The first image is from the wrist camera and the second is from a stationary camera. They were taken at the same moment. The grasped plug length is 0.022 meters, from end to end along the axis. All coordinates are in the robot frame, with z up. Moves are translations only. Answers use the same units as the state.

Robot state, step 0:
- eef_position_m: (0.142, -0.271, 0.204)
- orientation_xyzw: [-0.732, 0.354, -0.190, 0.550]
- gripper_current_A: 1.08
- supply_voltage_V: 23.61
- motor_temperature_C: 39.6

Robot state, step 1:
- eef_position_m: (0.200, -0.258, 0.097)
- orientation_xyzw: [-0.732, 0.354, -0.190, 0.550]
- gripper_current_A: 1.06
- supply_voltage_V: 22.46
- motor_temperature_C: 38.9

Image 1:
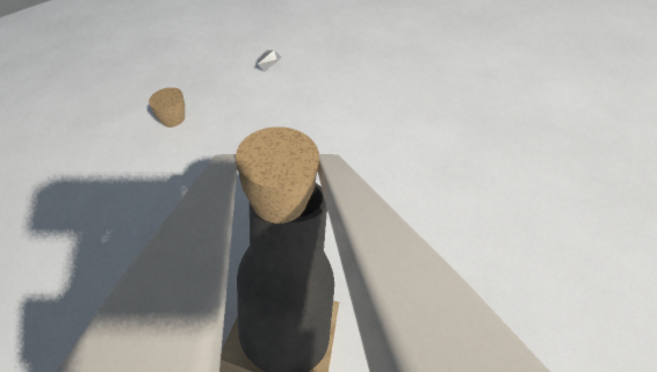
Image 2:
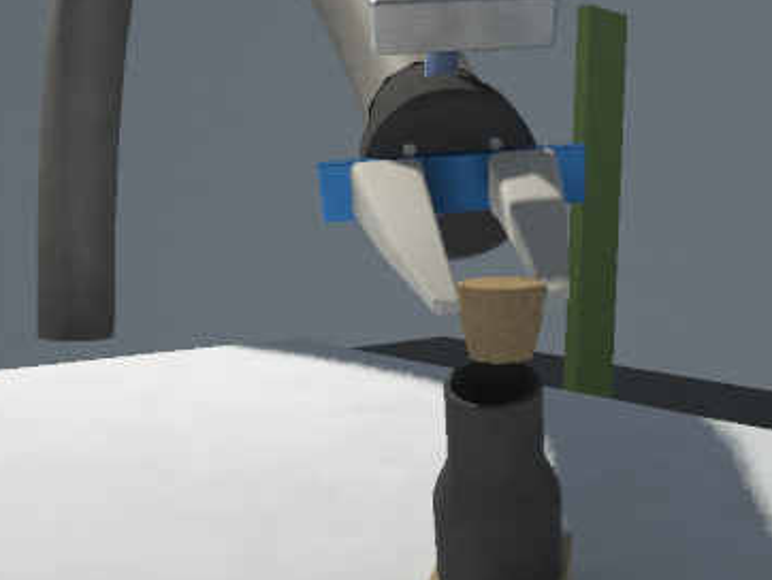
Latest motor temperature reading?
38.9 C

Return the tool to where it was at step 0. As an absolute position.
(0.142, -0.271, 0.204)
